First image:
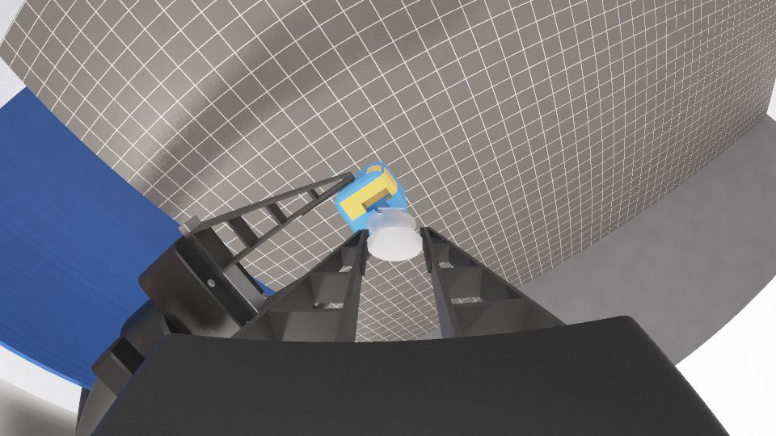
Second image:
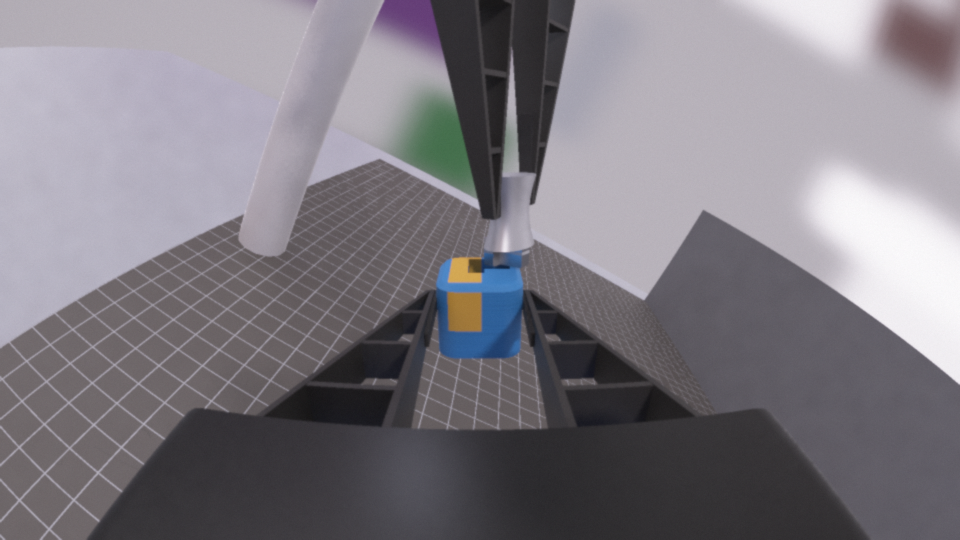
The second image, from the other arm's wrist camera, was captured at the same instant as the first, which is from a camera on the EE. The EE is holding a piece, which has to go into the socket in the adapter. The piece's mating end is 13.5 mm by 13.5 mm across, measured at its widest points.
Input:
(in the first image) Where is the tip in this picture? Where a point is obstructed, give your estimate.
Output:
(390, 219)
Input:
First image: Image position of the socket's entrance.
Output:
(382, 207)
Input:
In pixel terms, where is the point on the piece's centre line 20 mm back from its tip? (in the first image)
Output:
(393, 233)
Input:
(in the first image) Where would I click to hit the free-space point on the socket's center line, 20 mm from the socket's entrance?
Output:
(381, 221)
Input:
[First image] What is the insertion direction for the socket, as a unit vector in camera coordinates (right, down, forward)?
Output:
[0.00, -0.34, 0.94]
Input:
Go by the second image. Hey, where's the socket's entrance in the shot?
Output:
(488, 265)
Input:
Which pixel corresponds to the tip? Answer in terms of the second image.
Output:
(509, 263)
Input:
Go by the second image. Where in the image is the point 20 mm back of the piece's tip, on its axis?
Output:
(510, 210)
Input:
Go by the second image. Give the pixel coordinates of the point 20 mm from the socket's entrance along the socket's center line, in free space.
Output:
(489, 213)
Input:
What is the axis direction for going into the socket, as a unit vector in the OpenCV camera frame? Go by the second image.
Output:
[0.00, 0.94, 0.35]
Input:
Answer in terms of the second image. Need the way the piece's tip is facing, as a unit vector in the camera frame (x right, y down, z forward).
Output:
[0.00, 0.96, 0.29]
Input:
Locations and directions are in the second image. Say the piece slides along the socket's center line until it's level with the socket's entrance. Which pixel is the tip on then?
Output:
(509, 265)
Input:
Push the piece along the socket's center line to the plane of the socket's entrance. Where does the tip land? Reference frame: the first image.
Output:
(390, 219)
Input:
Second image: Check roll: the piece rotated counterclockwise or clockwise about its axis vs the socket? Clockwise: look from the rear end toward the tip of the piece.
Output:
clockwise
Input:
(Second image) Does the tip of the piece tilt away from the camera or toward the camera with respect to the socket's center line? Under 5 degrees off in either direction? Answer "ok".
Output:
ok
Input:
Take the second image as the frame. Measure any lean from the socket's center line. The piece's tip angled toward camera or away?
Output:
toward
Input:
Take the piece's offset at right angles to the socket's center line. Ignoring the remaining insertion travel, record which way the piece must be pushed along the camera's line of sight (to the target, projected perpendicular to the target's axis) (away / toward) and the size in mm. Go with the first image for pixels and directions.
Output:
Toward, 6.1 mm
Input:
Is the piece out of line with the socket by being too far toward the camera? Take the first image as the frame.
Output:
No
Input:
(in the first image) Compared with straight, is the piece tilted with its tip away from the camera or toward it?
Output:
It's tilted with its tip away from the camera.
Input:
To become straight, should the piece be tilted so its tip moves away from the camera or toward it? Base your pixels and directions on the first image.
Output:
It should be tilted so its tip moves toward the camera.
